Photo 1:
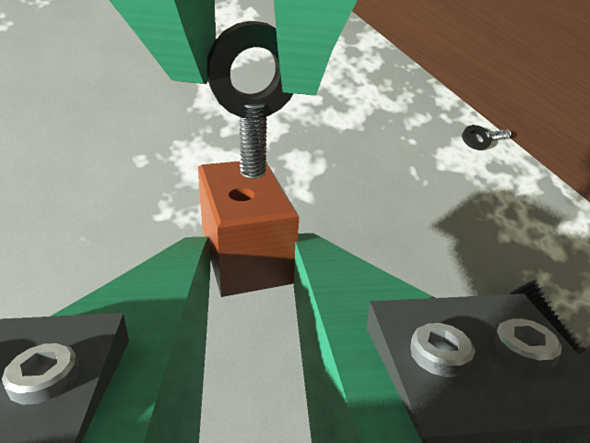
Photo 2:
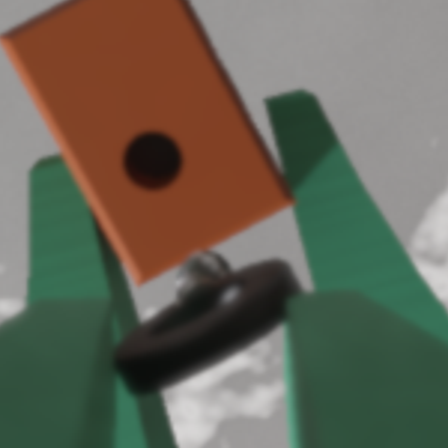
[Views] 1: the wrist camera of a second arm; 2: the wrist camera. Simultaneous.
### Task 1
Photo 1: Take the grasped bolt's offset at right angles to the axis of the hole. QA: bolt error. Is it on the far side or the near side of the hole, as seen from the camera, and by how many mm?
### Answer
Near side, 8 mm

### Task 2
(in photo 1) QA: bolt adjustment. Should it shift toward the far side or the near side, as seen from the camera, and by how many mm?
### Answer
Far side, 8 mm

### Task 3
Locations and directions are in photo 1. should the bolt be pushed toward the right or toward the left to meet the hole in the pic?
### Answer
toward the left
